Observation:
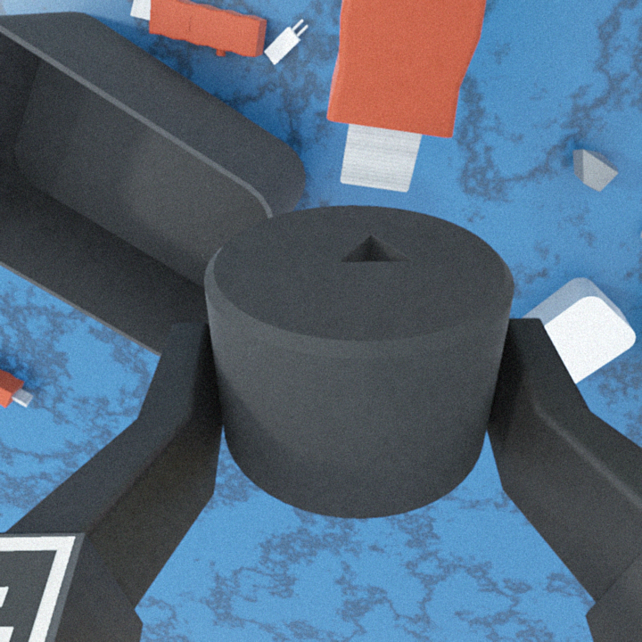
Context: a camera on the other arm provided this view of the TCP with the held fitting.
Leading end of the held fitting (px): x=373, y=178
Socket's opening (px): x=374, y=251
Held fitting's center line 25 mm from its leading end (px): x=409, y=1
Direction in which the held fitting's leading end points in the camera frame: [-0.12, 0.75, 0.65]
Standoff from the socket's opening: 1.18 cm
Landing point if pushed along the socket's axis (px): x=370, y=247
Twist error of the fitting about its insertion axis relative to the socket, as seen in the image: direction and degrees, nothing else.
clockwise 3.8°
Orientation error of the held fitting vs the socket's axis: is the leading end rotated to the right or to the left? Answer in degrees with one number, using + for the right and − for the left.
-8.2
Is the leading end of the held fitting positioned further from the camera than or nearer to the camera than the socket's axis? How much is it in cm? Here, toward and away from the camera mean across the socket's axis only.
Further, 0.17 cm
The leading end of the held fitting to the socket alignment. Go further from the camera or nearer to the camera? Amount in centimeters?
Nearer, 0.17 cm
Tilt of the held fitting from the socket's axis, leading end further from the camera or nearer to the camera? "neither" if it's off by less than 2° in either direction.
Further
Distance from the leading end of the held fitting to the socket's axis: 0.18 cm
